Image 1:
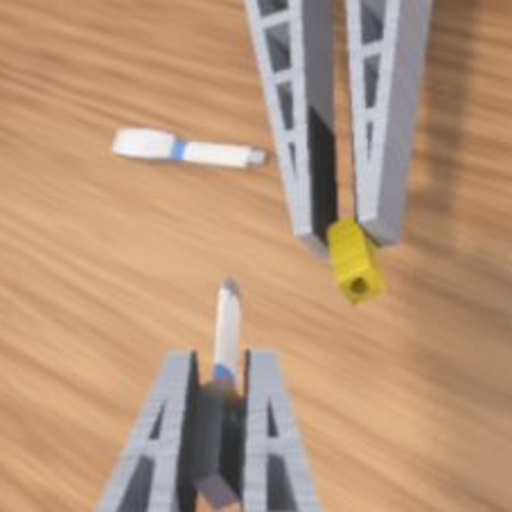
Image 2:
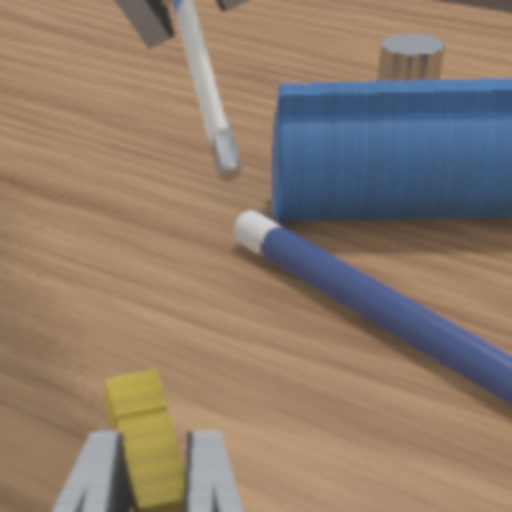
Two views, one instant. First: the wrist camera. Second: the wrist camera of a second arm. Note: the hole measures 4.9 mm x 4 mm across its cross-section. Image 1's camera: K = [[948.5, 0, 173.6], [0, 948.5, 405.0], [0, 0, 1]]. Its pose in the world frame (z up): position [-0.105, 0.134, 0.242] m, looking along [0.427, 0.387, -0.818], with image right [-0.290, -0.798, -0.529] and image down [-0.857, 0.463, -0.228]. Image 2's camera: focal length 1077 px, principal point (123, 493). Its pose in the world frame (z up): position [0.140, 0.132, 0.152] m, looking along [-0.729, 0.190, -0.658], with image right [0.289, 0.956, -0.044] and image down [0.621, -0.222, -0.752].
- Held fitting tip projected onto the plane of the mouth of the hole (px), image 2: (261, 274)

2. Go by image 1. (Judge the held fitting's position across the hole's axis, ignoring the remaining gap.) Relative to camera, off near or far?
Near

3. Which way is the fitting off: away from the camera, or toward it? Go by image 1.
toward
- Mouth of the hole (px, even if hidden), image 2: (129, 384)
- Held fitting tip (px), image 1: (231, 284)
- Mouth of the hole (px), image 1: (360, 286)
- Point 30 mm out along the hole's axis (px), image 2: (90, 235)
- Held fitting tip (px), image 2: (229, 174)

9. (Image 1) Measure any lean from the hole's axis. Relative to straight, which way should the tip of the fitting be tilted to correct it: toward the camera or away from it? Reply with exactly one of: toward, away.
toward

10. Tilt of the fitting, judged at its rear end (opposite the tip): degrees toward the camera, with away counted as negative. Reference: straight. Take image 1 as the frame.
2°

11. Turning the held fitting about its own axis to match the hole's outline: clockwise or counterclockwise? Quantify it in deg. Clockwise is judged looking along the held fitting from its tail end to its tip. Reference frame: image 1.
Can't tell exactly from this view: somewhere between 22° clockwise and 13° counterclockwise. A closer look or another angle would help.
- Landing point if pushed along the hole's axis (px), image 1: (230, 238)
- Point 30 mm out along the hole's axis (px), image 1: (378, 371)
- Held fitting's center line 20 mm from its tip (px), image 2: (199, 66)
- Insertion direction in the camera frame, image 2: [0.23, 0.91, -0.35]
